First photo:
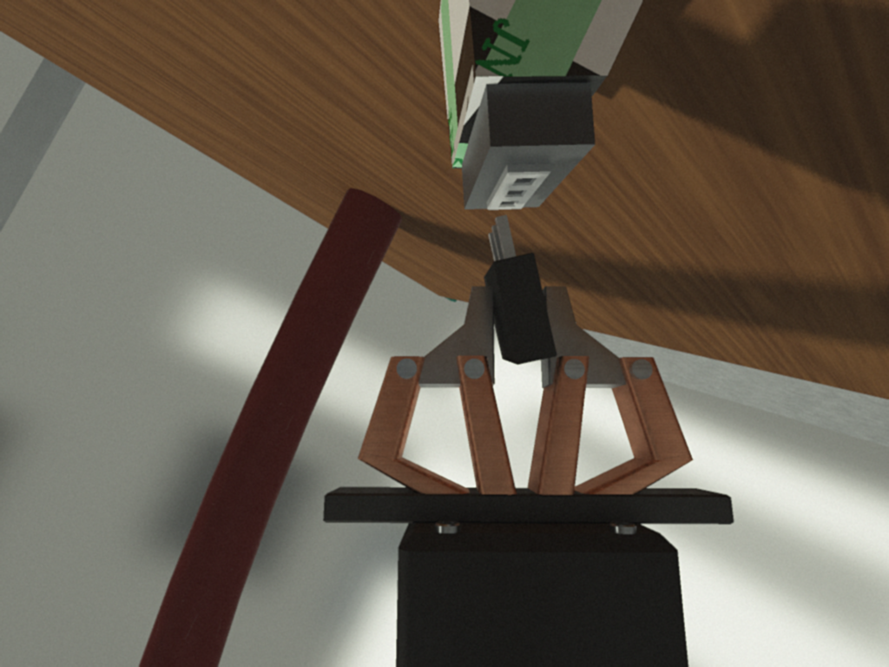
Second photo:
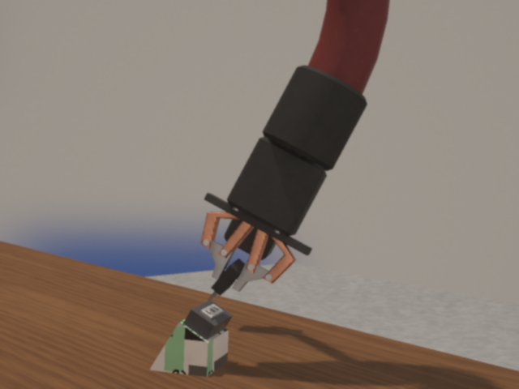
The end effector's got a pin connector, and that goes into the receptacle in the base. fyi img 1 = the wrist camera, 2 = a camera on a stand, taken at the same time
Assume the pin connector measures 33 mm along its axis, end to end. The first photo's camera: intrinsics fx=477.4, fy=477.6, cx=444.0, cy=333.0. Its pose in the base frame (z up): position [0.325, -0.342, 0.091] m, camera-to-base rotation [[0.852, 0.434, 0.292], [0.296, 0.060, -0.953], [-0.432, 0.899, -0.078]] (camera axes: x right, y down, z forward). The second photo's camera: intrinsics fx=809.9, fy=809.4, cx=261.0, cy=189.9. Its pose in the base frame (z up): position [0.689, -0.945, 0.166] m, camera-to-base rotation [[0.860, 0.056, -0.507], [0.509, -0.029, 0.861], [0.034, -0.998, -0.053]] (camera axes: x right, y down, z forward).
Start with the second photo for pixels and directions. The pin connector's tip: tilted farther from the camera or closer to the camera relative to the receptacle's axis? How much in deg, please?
3° farther
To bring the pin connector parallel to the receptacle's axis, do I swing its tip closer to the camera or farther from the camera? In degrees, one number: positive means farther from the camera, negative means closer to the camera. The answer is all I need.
-3
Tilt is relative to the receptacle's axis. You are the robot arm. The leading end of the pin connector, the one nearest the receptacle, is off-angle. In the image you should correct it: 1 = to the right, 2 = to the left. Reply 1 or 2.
1
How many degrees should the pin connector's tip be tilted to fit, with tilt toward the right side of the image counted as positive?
9°
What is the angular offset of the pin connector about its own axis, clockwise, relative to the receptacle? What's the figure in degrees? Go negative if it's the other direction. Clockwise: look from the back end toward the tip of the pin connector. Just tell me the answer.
-5
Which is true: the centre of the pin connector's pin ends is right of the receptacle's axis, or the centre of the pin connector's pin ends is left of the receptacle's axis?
left
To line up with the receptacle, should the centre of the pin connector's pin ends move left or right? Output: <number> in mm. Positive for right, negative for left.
5
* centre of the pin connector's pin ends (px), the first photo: x=496, y=225
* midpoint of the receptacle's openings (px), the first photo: x=515, y=193
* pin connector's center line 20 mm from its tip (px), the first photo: x=515, y=306
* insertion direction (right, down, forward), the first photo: [-0.06, -1.00, 0.04]
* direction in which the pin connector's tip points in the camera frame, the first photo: [-0.22, -0.98, 0.01]
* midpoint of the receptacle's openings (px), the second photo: x=212, y=310
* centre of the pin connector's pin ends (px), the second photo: x=212, y=297
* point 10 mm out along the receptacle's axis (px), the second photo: x=219, y=299
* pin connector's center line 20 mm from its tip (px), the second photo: x=228, y=278
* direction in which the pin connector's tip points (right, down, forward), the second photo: [-0.62, 0.75, 0.24]
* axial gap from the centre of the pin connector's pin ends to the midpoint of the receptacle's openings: 8 mm
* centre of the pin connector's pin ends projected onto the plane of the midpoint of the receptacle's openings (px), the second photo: x=207, y=306
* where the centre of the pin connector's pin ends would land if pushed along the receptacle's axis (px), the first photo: x=494, y=194
